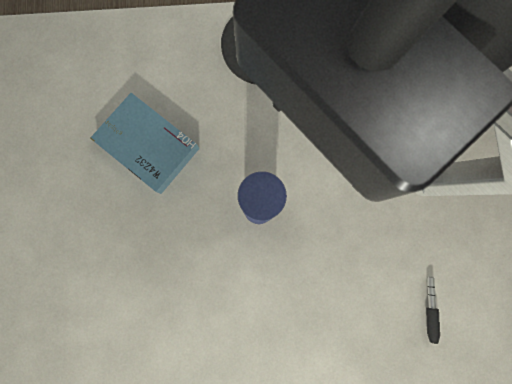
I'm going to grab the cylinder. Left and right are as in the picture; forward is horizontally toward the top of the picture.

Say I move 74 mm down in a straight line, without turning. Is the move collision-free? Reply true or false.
true
